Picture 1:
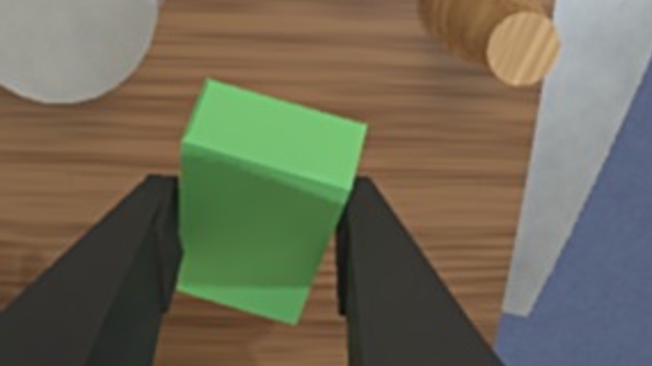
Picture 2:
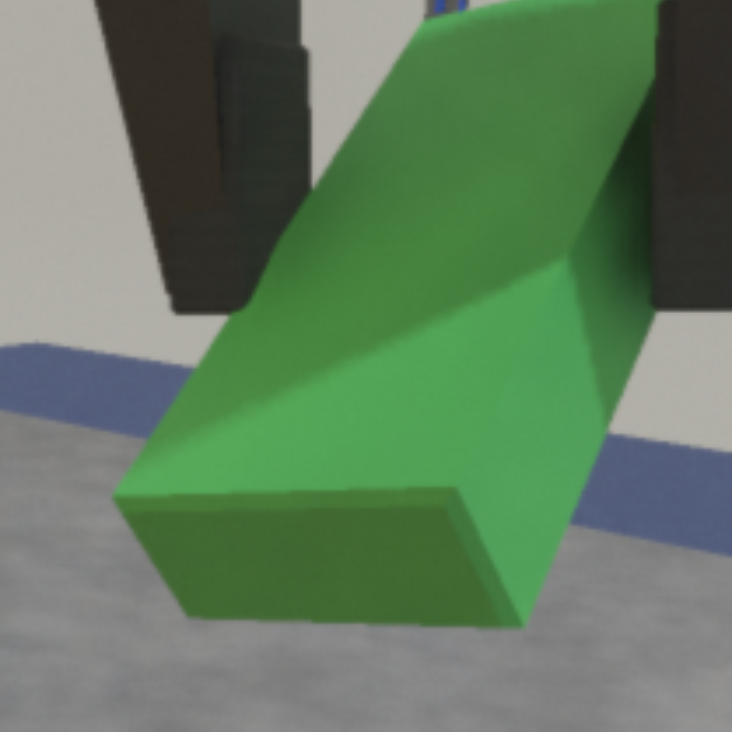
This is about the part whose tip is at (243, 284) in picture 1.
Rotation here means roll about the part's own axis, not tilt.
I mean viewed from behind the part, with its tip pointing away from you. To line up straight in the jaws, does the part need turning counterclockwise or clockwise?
counterclockwise
